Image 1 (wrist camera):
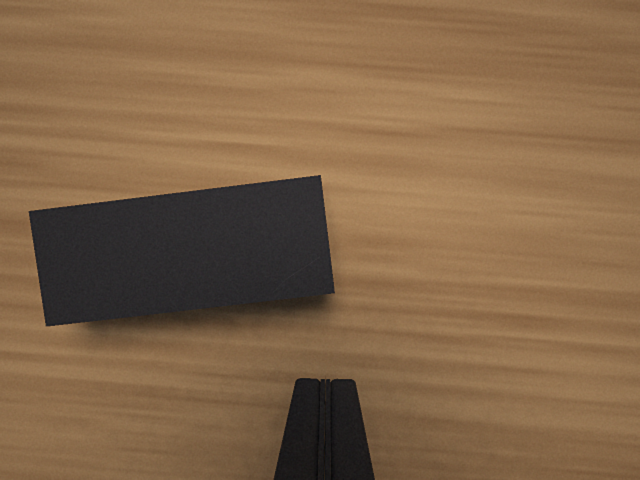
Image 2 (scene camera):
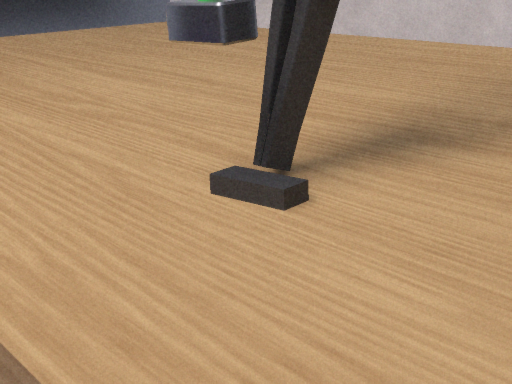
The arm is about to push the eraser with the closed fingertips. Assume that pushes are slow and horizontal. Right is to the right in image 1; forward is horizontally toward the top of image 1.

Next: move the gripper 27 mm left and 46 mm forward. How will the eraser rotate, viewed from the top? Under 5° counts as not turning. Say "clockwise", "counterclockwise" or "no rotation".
counterclockwise

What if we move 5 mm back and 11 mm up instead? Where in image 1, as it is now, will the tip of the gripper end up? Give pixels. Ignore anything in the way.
(324, 476)

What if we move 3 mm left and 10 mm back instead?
(311, 467)

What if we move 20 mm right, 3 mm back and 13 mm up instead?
(433, 473)
